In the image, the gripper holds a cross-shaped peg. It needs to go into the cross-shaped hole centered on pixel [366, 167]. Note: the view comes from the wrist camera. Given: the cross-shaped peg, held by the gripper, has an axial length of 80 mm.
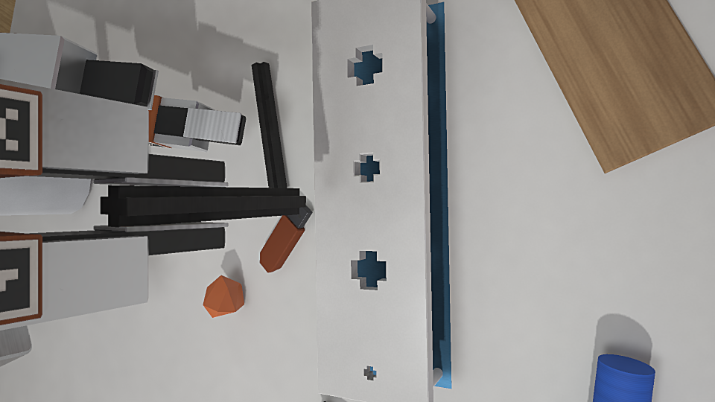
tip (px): [295, 201]
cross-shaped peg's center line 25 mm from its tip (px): [255, 202]
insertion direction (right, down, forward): [0.43, 0.00, 0.90]
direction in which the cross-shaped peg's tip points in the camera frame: [0.45, -0.02, 0.89]
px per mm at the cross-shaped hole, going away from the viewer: 2.1
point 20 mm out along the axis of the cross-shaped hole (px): [345, 164]
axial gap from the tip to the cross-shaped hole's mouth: 24.5 mm
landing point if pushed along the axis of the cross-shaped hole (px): [325, 201]
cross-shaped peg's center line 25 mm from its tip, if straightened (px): [256, 200]
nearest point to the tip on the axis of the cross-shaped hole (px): [339, 163]

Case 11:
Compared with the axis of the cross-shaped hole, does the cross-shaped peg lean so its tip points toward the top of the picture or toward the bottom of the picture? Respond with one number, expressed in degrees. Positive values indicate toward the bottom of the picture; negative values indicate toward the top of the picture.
-1

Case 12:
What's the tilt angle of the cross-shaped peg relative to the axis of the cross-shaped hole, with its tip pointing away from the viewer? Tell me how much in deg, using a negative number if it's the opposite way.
-1

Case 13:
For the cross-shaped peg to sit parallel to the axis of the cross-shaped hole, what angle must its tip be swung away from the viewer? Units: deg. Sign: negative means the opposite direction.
+1

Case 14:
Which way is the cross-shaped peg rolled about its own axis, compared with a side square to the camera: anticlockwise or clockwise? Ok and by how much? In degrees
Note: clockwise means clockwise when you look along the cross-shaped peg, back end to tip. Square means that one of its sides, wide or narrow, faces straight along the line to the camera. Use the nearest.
3° clockwise

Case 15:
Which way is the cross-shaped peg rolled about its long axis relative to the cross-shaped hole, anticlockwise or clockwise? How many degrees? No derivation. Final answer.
3° clockwise

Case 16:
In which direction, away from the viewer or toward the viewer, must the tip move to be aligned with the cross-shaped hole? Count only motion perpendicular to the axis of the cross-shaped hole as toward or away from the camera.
toward

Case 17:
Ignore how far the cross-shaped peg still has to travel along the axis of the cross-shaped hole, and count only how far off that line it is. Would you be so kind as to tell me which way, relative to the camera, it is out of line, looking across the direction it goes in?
Away from the camera
